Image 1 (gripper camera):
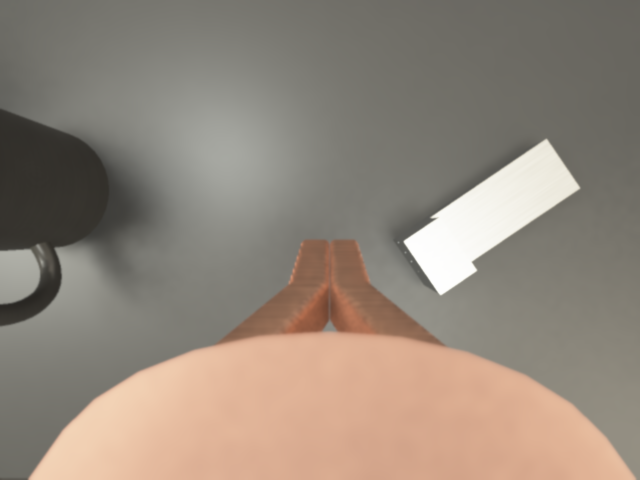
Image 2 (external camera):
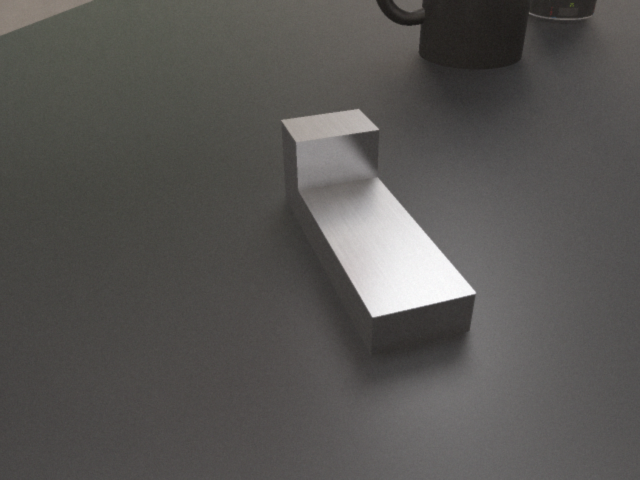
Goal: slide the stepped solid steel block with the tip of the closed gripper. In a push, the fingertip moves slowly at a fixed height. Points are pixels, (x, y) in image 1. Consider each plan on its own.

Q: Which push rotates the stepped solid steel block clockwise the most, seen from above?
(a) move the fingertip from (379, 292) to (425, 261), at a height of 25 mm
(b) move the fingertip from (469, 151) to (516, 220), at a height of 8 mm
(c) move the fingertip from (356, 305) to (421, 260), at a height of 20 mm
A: (b)
